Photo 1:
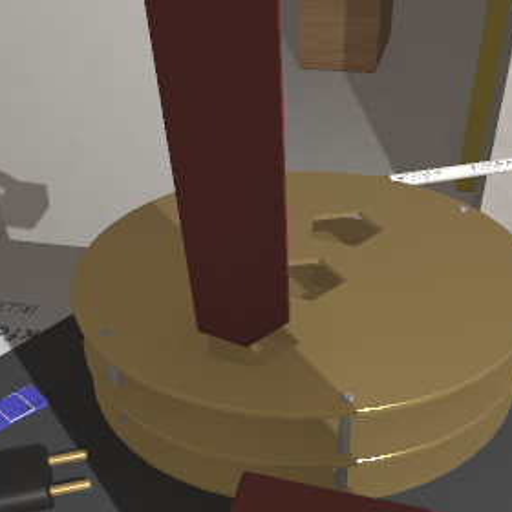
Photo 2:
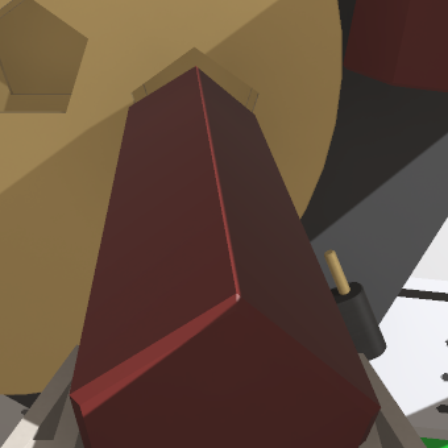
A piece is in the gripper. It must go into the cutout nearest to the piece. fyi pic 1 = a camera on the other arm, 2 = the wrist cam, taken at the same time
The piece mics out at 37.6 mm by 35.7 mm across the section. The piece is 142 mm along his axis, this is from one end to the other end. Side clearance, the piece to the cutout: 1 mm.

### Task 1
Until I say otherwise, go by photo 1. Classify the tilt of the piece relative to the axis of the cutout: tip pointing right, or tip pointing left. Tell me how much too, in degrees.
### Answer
2° right
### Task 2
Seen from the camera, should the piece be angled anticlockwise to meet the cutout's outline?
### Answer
Yes
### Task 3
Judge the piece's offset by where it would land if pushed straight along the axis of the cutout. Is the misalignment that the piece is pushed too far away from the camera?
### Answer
Yes
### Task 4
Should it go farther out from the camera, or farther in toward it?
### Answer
Farther in toward the camera, 1 mm.
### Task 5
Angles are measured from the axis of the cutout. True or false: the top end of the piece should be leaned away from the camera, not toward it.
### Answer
True
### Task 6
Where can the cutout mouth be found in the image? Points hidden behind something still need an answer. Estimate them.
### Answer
(250, 340)
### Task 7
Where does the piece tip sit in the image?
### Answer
(243, 319)
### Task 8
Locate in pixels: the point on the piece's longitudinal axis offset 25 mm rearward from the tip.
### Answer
(237, 265)
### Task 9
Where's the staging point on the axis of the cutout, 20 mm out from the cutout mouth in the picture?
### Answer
(248, 297)
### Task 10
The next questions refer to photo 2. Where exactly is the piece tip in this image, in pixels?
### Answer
(190, 129)
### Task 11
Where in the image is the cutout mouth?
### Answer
(194, 113)
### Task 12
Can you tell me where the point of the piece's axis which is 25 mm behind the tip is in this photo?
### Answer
(193, 155)
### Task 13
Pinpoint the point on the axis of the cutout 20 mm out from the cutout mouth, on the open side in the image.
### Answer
(191, 130)
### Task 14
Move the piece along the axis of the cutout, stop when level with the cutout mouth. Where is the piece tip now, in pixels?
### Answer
(192, 122)
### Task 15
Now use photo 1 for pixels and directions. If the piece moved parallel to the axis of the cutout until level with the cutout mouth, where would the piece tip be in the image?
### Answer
(244, 338)
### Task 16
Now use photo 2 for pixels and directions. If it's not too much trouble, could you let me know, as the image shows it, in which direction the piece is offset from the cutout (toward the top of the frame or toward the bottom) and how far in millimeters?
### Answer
Toward the bottom of the frame, 3 mm
